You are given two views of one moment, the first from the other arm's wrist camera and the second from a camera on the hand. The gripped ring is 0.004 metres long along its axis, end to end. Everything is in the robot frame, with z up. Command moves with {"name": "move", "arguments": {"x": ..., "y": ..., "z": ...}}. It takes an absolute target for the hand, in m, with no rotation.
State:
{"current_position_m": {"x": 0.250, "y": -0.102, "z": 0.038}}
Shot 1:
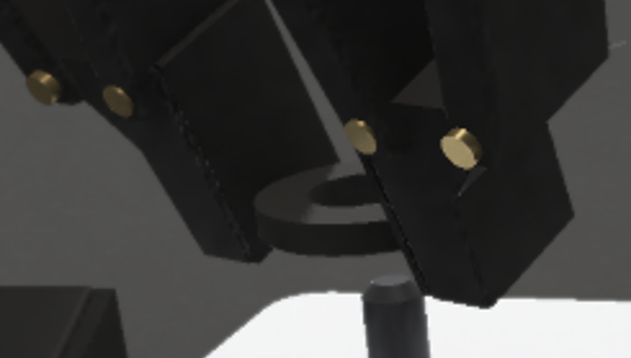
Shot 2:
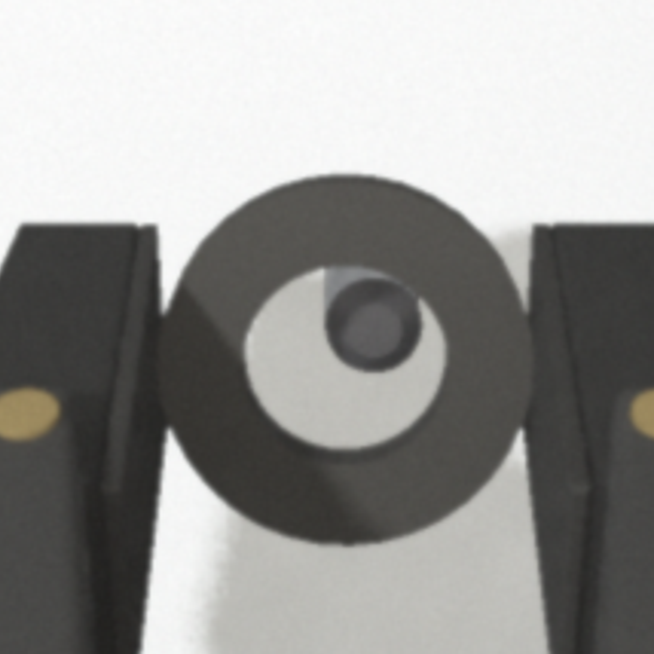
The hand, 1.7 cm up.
{"name": "move", "arguments": {"x": 0.250, "y": -0.102, "z": 0.055}}
